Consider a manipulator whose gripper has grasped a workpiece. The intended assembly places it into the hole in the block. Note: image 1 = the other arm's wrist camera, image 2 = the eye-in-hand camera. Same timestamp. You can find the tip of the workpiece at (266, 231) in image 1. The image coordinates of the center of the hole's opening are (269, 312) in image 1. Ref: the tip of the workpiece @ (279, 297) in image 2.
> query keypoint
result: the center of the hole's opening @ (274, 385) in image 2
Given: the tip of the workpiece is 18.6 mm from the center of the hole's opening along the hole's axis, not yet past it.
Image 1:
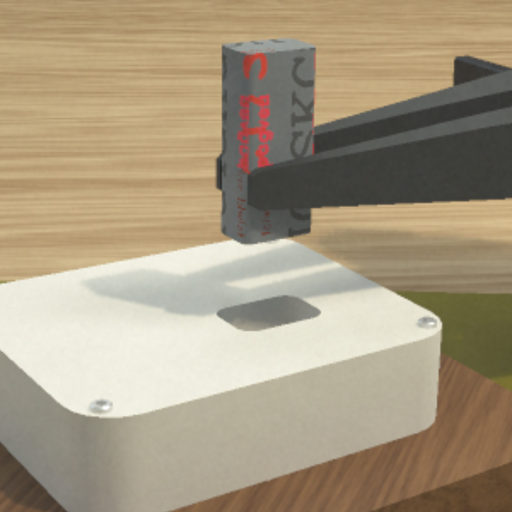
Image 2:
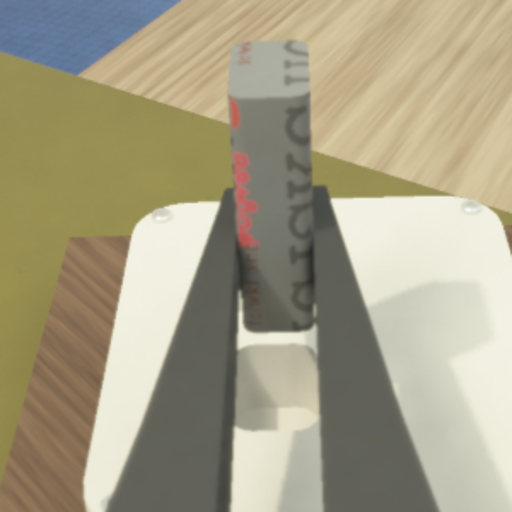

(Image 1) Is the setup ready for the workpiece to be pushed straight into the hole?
Yes. It's lined up and straight, so guide it straight in.
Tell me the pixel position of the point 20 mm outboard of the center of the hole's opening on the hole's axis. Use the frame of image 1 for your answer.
(270, 227)
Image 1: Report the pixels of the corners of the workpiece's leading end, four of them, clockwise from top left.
(217, 231), (286, 218), (314, 232), (244, 246)
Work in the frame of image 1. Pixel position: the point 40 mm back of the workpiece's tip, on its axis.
(269, 49)
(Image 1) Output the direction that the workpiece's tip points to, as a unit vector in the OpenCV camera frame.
[-0.04, 0.94, 0.34]
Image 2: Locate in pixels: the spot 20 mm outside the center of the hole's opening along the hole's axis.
(269, 290)
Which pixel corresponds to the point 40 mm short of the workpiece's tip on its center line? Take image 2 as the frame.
(269, 73)
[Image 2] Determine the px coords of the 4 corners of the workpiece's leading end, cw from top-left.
(245, 265), (313, 263), (315, 332), (242, 334)
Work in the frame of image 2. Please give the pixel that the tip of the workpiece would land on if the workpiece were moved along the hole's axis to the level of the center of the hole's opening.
(282, 384)
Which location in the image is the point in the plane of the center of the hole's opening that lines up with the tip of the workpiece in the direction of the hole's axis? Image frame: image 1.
(265, 310)
